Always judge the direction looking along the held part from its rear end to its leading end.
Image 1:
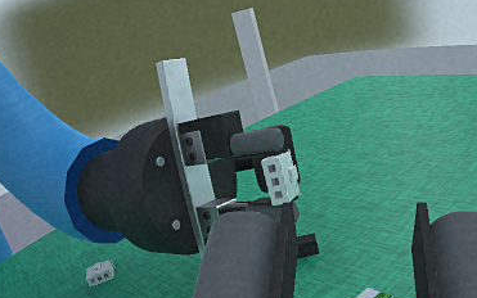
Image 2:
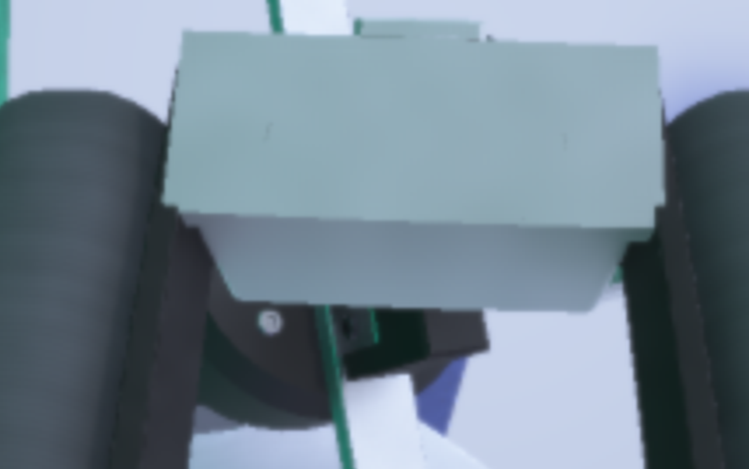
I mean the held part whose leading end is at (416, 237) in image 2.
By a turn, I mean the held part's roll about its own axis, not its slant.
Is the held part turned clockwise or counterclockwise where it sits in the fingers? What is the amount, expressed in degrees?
clockwise, 2.1 degrees
